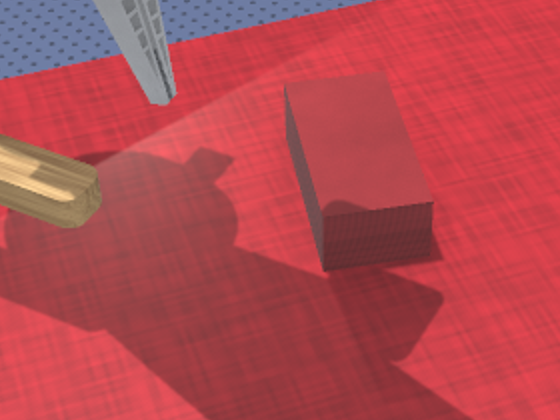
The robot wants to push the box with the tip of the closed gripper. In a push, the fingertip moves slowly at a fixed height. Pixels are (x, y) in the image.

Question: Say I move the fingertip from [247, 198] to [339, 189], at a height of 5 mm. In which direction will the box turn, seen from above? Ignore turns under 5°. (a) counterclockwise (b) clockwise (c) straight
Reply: c
